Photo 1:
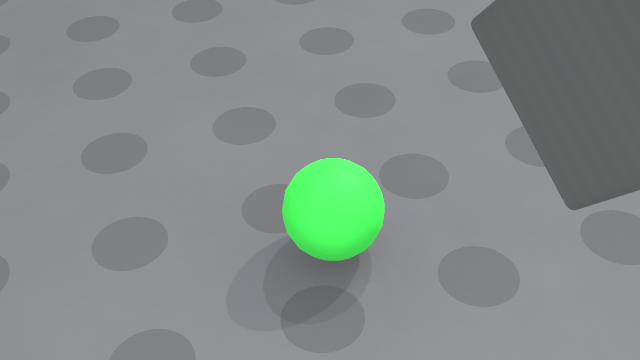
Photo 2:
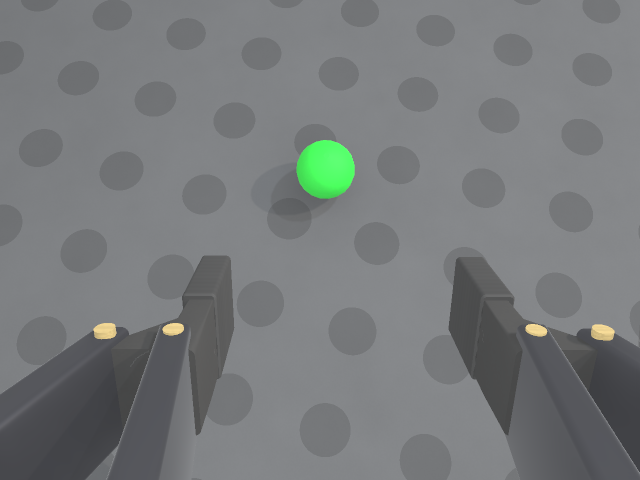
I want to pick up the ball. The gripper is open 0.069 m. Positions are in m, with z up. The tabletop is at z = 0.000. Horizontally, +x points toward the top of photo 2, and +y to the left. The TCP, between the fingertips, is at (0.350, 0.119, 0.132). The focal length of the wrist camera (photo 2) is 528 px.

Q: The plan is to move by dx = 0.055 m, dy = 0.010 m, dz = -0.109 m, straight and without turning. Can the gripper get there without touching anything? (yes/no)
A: yes

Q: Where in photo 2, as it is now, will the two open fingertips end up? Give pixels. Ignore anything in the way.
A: (248, 241) and (374, 242)
